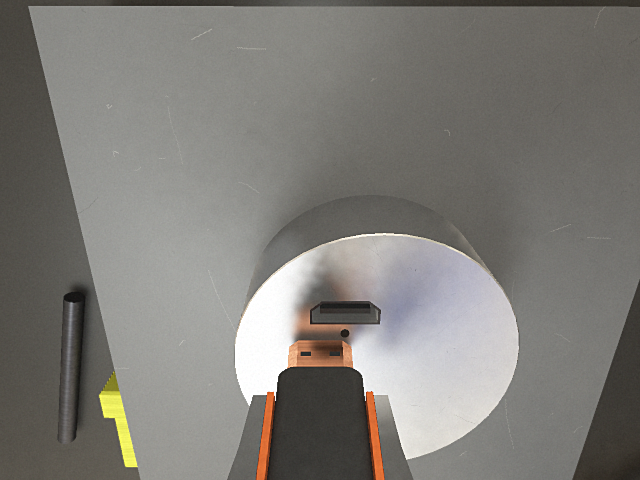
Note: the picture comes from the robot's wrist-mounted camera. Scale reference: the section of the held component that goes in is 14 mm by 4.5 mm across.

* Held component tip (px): (320, 347)
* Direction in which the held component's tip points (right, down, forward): [0.00, -0.50, 0.87]
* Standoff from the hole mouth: 0.2 cm
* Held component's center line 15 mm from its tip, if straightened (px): (320, 396)
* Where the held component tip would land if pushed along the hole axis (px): (320, 342)

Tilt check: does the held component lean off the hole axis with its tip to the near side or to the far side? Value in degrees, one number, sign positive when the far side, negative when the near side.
-6

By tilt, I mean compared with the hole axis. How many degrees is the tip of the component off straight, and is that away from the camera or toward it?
6°, toward the camera

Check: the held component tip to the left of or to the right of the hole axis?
Left

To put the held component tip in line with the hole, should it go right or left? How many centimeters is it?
Right, 0.6 cm

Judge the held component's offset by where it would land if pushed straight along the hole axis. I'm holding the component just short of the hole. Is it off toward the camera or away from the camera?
It's off away from the camera.
